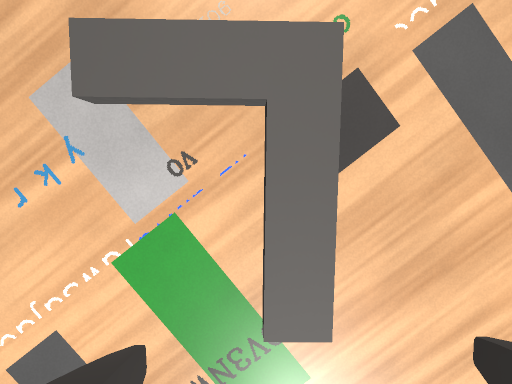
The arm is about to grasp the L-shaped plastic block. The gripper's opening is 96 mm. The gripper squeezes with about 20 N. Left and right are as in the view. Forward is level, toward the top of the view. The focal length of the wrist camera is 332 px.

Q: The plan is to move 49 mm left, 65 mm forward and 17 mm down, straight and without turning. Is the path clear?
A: No

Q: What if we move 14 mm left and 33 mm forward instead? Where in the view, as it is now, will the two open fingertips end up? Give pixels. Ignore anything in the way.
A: [92, 247] and [432, 239]

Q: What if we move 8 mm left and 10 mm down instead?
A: [132, 339] and [430, 332]
